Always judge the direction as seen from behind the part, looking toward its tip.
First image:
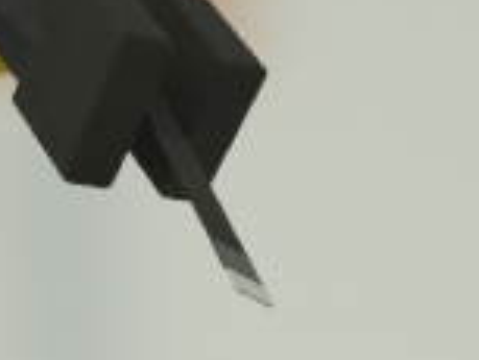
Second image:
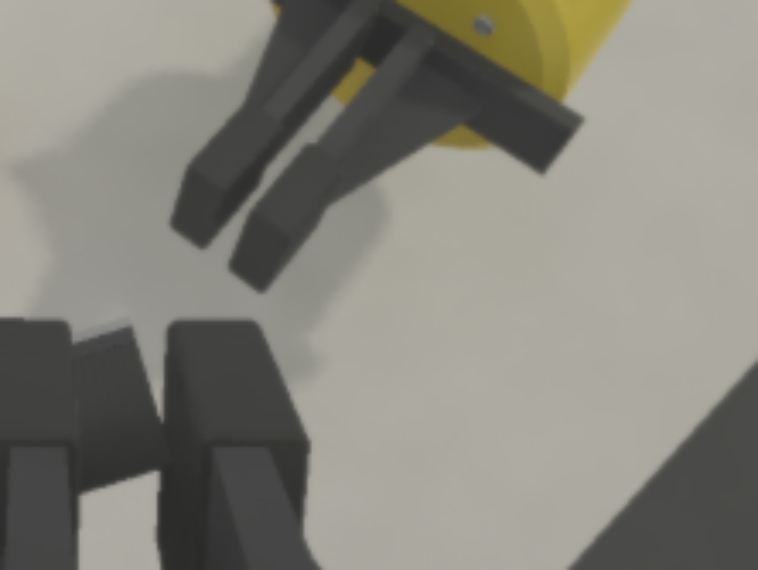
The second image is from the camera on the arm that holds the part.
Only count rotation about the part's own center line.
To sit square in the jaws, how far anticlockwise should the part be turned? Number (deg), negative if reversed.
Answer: -18
